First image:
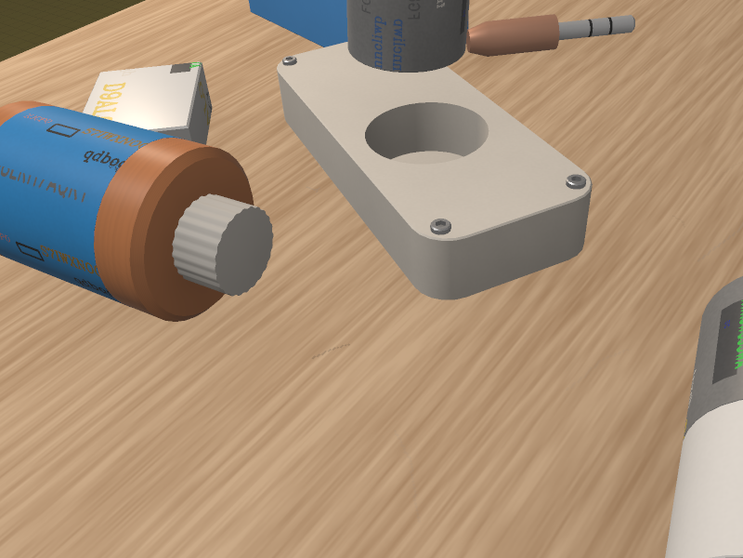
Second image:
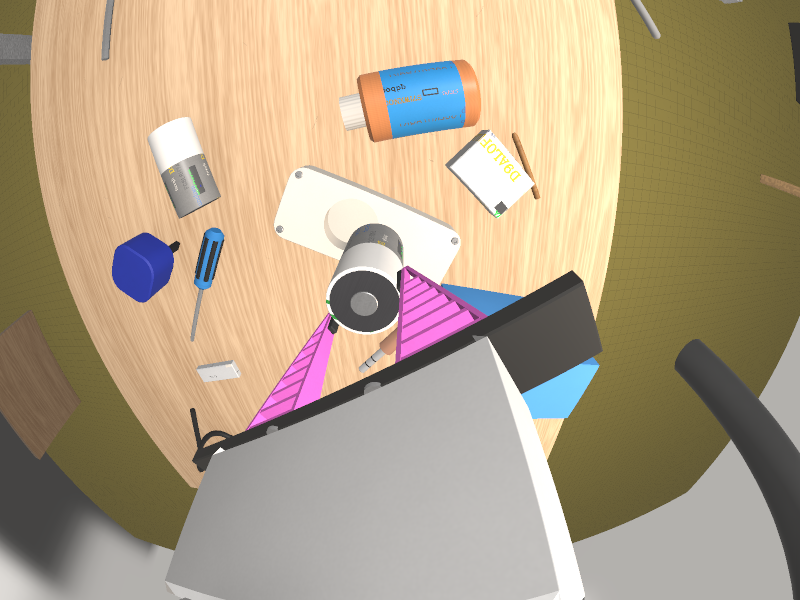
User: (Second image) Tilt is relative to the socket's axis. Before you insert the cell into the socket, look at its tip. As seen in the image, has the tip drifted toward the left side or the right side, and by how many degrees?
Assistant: The right side, 2.9 degrees
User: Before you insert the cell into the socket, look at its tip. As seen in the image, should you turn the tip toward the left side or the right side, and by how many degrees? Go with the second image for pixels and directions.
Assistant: The left side, 2.9 degrees
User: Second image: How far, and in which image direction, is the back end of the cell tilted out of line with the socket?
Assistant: 2.9° to the left
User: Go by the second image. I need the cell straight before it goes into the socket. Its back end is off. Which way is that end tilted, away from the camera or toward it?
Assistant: Away from the camera.
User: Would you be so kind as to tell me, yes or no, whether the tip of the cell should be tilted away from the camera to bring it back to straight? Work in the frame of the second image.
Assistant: Yes
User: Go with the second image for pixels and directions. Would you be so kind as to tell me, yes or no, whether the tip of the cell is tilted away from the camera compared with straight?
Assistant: No
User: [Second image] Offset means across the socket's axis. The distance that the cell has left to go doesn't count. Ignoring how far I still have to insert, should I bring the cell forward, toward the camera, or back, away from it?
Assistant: I should bring it forward.
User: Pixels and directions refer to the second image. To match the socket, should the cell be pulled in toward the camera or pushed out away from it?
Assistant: Pulled in
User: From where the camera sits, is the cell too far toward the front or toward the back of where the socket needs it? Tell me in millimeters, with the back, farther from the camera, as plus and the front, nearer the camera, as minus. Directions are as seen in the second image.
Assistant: +7.5 mm
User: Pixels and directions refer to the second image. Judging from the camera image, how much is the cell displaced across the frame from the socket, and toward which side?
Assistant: 17.0 mm toward the right
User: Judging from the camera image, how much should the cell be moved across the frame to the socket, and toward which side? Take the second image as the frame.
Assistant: 17.0 mm toward the left
